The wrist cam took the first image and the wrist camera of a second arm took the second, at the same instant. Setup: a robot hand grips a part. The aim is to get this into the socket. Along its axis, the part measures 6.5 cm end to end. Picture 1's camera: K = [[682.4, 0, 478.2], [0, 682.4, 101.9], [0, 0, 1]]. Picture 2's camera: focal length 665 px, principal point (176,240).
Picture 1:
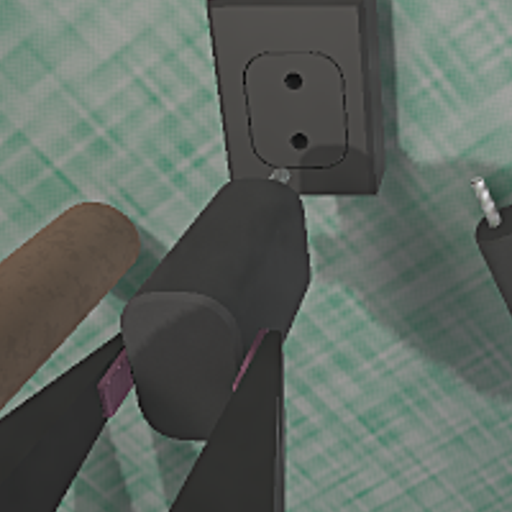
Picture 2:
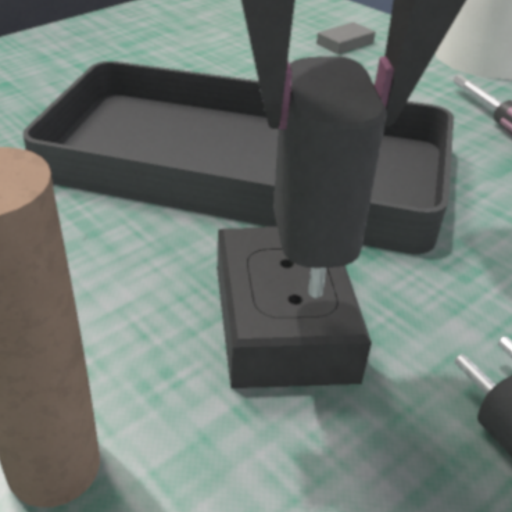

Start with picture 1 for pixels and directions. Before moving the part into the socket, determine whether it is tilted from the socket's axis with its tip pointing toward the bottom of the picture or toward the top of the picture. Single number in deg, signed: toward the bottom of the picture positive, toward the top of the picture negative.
-2.7

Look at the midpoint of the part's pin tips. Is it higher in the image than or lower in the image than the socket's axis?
lower

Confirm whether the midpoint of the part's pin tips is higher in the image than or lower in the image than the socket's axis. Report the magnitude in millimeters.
20 mm lower

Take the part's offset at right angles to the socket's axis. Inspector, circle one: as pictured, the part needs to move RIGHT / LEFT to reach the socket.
Left

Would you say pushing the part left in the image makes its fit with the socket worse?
No

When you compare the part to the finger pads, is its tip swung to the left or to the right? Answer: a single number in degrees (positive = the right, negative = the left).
1.9

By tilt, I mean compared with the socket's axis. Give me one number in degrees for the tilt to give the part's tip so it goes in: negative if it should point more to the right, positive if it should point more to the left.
+1.9°

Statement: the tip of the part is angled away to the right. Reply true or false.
true

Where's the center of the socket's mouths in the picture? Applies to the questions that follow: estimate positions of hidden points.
(296,111)

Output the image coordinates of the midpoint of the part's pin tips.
(286,204)

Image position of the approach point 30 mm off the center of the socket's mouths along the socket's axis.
(267,150)

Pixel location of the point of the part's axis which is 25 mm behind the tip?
(255,255)

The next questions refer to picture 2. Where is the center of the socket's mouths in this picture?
(290,281)

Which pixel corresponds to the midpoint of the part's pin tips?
(309,271)

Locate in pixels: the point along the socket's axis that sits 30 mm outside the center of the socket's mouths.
(299,213)

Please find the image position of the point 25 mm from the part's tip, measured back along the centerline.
(317,209)

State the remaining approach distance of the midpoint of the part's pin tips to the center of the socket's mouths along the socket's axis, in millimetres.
22 mm

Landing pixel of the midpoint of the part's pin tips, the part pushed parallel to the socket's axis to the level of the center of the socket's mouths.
(302,320)

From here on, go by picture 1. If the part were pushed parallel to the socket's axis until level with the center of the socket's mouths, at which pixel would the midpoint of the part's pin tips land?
(305,171)

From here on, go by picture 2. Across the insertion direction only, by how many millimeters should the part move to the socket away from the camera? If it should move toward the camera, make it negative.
+19 mm

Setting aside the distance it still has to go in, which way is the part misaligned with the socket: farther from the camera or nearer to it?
Nearer

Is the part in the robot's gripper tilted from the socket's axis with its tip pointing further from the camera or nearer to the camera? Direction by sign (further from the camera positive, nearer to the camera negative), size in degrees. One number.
3.1
